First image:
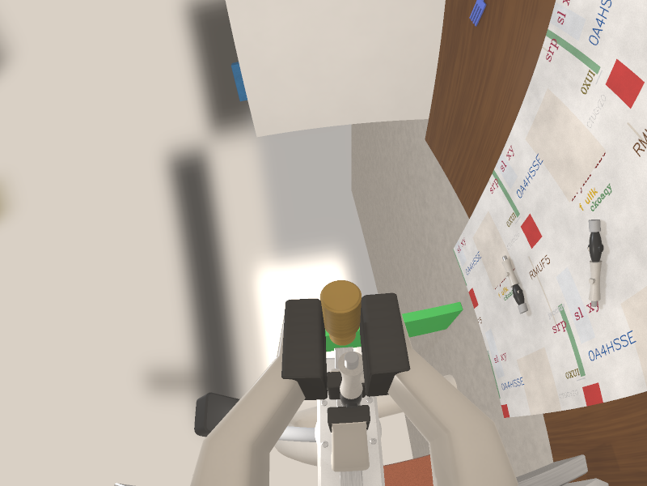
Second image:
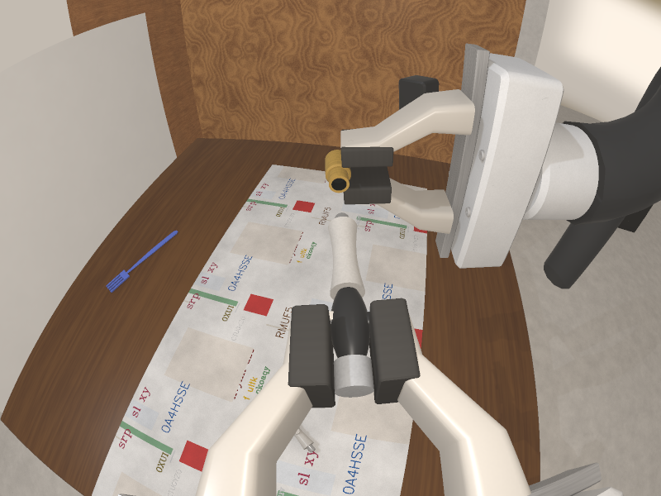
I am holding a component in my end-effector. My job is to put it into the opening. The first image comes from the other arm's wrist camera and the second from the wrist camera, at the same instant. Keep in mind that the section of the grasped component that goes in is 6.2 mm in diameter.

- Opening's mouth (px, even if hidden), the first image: [342, 333]
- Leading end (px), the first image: [351, 357]
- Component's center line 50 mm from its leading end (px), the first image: [351, 394]
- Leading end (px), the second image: [341, 217]
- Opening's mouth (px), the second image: [339, 184]
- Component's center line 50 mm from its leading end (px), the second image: [349, 318]
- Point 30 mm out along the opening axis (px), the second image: [342, 226]
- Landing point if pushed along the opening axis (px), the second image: [339, 190]
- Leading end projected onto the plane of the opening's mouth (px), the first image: [351, 333]

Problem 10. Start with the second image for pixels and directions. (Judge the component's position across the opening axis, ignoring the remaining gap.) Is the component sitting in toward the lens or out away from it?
out

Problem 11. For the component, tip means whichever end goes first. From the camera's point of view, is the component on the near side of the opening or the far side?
The far side.

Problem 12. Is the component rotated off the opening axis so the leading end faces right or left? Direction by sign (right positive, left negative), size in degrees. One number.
0

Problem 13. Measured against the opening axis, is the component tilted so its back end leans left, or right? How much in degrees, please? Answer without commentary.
0°

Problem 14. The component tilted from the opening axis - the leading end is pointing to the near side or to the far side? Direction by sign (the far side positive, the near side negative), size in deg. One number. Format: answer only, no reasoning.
0

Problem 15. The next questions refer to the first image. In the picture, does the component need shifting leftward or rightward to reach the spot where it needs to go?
It needs shifting leftward.

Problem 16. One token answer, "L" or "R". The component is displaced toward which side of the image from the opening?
R
